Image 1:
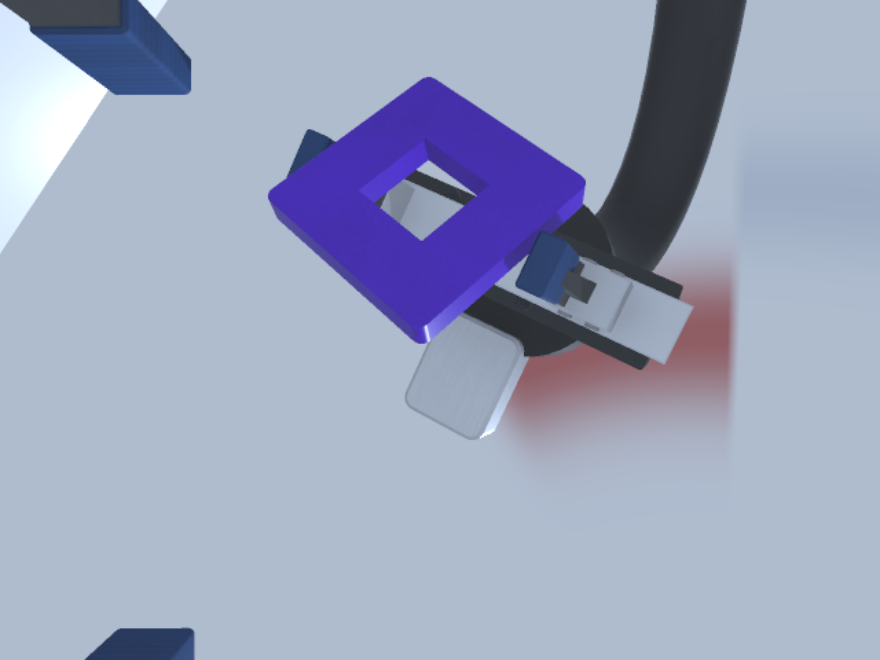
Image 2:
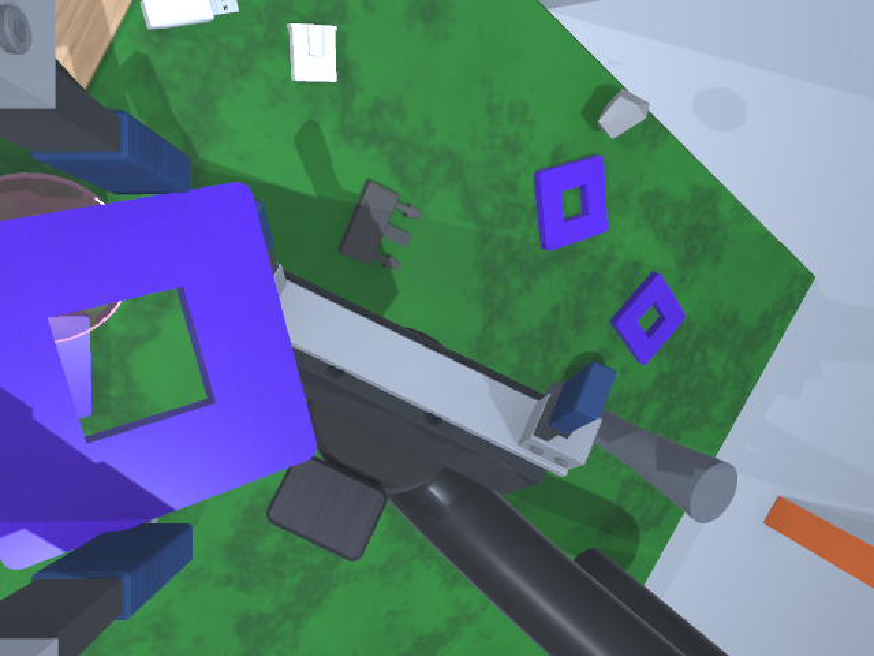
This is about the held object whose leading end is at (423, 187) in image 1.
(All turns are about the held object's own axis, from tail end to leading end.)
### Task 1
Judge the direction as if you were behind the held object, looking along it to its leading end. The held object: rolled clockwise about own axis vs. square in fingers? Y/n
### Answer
no
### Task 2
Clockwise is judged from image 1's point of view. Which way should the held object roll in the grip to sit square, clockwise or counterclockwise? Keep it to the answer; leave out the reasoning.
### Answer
counterclockwise
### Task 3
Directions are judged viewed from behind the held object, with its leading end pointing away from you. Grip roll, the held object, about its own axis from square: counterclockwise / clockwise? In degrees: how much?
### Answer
15° counterclockwise
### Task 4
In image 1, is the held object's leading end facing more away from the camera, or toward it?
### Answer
toward
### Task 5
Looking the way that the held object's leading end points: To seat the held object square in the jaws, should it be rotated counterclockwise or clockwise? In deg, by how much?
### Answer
15° clockwise
